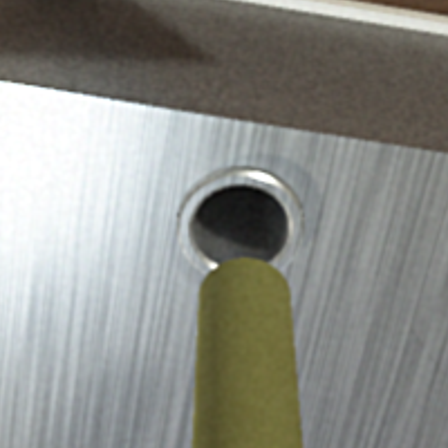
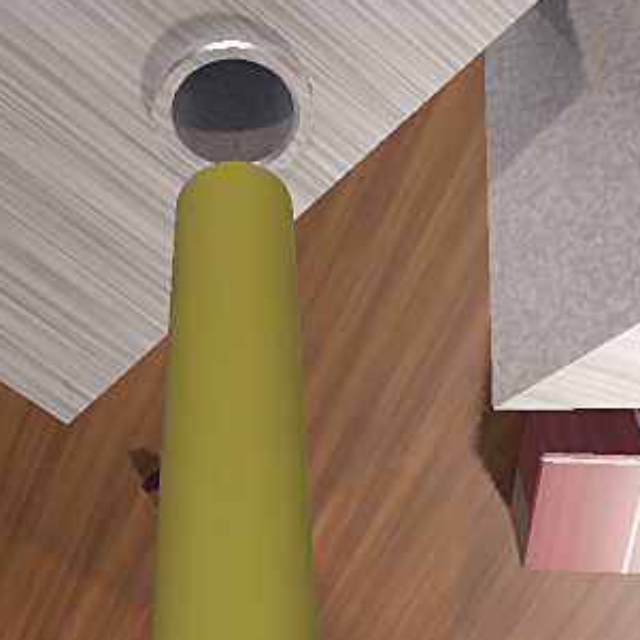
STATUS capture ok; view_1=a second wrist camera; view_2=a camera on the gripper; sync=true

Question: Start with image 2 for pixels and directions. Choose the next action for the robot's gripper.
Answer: It's lined up and straight, so guide it straight in.
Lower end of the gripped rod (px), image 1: (244, 297)
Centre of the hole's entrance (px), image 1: (240, 230)
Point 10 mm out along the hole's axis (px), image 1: (241, 270)
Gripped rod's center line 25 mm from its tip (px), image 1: (247, 432)
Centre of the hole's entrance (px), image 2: (232, 115)
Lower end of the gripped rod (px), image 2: (234, 210)
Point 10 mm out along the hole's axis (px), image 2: (232, 167)
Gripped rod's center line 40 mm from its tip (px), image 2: (234, 525)
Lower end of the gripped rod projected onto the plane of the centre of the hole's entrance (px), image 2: (234, 119)
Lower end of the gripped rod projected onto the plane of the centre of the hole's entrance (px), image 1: (243, 227)
